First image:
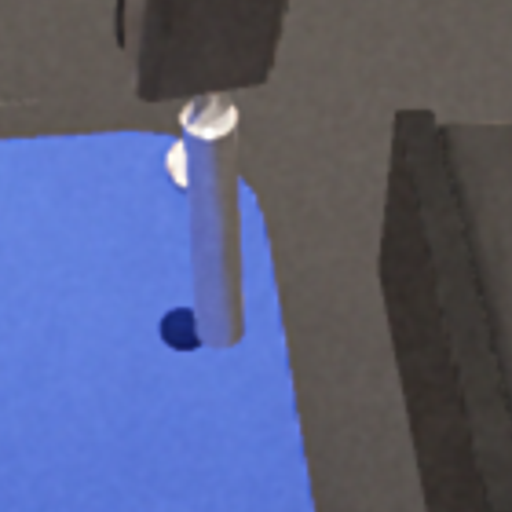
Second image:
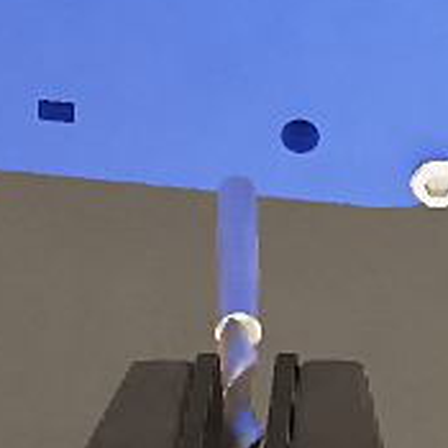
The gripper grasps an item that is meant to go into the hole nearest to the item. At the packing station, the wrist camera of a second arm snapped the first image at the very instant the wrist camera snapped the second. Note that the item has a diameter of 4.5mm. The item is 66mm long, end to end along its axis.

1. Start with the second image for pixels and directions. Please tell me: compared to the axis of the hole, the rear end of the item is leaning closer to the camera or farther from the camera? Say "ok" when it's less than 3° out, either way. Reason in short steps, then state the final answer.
If it were straight, the item would be seen about 33° from end-on
It's seen about 28° from end-on
Its rear end leans 33 - 28 = 5° closer to the camera, so its leading end points farther from the camera
Final answer: Closer

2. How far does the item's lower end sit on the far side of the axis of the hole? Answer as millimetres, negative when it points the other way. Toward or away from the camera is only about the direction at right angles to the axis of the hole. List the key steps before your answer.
The second image: leading end at [236, 190], hole at [300, 136]
The first image: leading end at [220, 331], hole at [183, 329]
Let g be the gap along the axis, d the offset away from the second image's camera, and s the offset to the right in the second image
s ≈ -6.4 mm
In the second image it looks 7.3 mm out along the axis: 0.5 g + 0.86 d + 0.03 s = 7.3
In the first image it looks 3.3 mm across the axis (right is positive): 0.99 d - 0.12 s = 3.3
Solving: g = 10.6 mm, d = 2.6 mm
Final answer: 2.6

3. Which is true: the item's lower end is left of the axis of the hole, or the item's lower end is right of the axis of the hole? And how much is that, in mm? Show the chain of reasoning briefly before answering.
Leading end at [236, 190], hole at [300, 136]
Gap along the axis ≈ 10.4 mm
Pushed straight in, it lands at [245, 145]
Its miss has a component of 52.1 px left
Scale that way ≈ 8.18 px/mm
Offset = 52.1 / 8.18 = 6.4 mm
Final answer: 6.4 mm left
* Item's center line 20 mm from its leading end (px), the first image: [212, 189]
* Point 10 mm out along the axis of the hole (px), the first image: [188, 272]
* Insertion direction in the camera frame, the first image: [0.02, 0.68, 0.73]
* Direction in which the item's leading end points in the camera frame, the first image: [0.10, 0.75, 0.66]
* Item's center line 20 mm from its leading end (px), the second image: [238, 281]
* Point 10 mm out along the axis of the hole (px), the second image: [294, 179]
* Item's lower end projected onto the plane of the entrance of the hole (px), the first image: [214, 389]

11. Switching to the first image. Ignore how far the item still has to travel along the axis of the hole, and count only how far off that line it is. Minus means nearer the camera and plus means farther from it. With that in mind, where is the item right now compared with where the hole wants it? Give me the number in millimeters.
-6.0 mm

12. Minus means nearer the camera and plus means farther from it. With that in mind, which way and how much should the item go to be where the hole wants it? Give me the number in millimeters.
+6.0 mm
